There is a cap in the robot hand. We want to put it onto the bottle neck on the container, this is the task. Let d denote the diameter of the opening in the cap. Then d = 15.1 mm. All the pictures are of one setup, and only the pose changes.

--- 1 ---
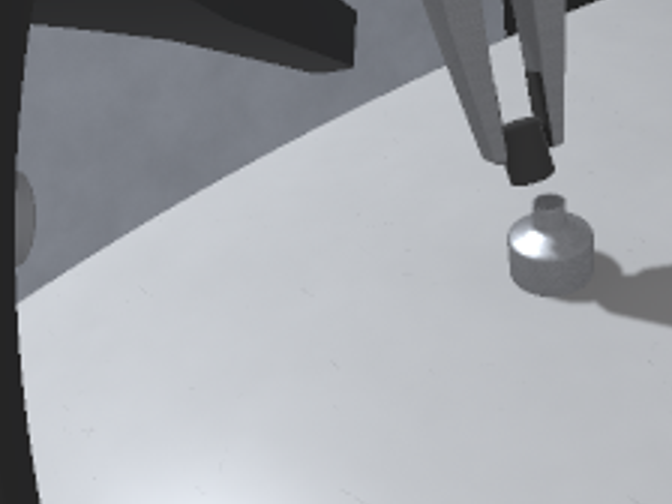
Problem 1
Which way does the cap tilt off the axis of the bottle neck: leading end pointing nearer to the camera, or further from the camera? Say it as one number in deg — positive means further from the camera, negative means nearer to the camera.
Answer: -14
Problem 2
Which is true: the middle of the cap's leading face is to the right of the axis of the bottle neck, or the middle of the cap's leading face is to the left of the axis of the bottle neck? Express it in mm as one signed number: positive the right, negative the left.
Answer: -6
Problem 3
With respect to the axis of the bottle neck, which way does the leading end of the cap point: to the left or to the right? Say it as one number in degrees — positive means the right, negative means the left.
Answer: 14
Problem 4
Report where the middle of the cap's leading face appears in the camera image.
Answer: [533, 177]
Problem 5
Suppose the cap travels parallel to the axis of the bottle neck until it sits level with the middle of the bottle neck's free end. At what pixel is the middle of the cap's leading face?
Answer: [534, 206]

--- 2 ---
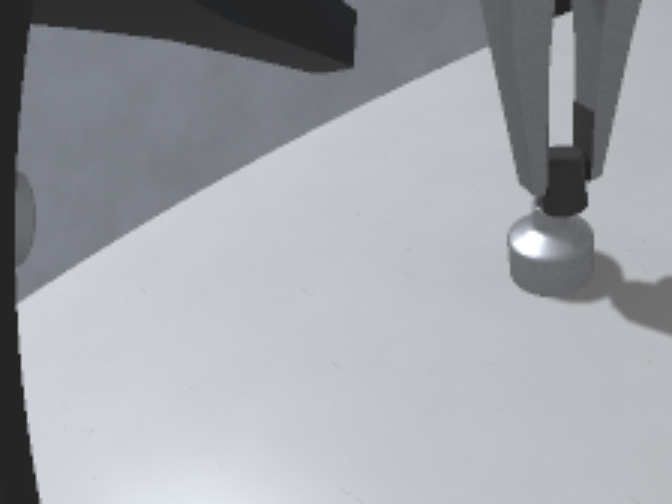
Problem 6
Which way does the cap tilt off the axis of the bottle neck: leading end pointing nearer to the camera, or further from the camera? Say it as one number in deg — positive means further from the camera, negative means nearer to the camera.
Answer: -5
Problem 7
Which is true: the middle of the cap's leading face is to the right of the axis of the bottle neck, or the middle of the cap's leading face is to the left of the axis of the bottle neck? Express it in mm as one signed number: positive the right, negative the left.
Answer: 7
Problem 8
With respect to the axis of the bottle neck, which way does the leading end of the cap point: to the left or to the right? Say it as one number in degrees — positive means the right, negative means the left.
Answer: 6
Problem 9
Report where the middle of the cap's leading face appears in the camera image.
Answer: [565, 206]
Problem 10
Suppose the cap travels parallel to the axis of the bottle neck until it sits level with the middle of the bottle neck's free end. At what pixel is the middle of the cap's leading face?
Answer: [565, 213]
